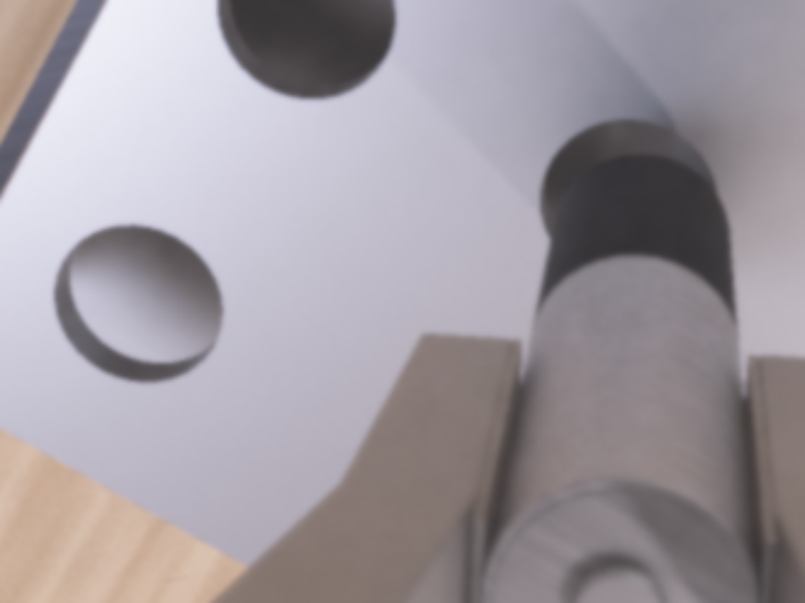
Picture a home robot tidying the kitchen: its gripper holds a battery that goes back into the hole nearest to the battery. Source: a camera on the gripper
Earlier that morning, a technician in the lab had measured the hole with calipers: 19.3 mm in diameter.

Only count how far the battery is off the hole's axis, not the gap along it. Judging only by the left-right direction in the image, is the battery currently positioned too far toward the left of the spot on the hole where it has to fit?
No
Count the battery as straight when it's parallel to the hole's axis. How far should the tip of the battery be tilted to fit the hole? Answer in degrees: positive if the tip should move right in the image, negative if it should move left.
+2°
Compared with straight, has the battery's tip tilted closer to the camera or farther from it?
Farther from the camera.
